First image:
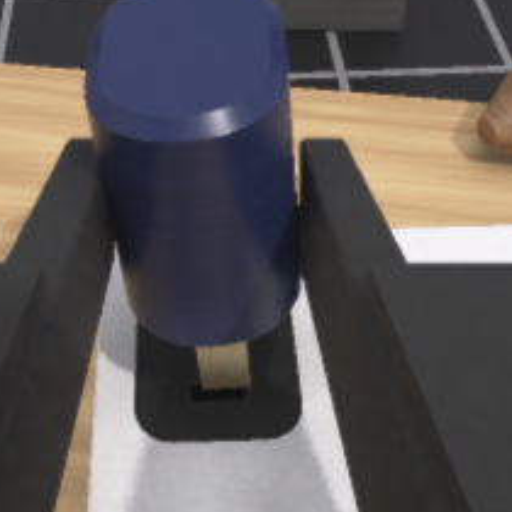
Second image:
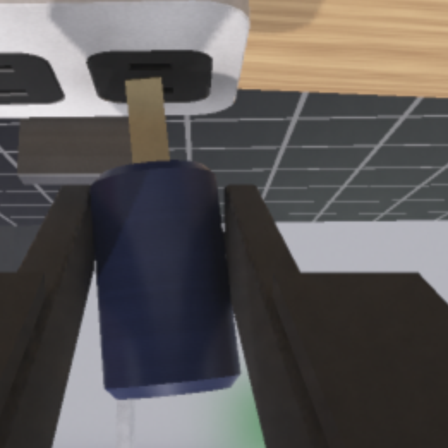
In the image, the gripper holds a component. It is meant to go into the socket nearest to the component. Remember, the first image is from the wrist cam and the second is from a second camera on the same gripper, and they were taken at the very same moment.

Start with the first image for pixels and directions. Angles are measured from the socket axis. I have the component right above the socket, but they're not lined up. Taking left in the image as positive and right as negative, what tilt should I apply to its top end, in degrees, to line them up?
-5°
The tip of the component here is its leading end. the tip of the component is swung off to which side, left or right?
right
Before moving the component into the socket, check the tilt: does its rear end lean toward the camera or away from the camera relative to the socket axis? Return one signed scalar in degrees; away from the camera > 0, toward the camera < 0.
0
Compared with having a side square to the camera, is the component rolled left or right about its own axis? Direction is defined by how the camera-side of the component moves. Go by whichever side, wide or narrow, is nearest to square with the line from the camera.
left
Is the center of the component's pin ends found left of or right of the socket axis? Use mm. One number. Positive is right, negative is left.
1.5
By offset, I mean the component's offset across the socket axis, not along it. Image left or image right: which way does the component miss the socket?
Image right
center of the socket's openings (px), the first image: (215, 351)
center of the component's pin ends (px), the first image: (226, 344)
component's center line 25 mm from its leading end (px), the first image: (208, 216)
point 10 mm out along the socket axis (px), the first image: (215, 303)
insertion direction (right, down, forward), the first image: [0.00, 0.81, 0.58]
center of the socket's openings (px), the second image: (151, 79)
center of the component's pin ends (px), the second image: (143, 91)
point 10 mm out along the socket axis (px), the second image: (151, 130)
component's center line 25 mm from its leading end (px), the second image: (157, 225)
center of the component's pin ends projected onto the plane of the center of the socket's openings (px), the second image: (143, 77)
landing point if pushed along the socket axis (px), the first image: (226, 356)
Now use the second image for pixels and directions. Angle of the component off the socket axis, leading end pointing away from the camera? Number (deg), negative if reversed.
0
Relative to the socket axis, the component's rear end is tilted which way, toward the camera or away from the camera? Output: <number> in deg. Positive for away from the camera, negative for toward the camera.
0
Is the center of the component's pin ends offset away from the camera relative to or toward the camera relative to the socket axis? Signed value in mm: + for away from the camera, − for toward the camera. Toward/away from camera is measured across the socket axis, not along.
-0.9
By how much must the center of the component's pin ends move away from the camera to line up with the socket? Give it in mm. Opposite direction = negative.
0.9
